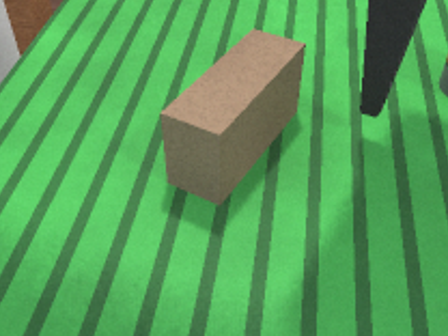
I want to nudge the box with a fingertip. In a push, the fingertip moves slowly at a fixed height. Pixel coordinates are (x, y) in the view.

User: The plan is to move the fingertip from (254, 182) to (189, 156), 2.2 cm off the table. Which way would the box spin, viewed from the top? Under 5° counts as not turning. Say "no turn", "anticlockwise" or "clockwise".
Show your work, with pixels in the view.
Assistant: In the view, it goes mostly left.
The center of mass is at (237, 112).
The push's line passes below the center of mass.
Pushing left, below the center of mass, turns it clockwise.
Answer: clockwise
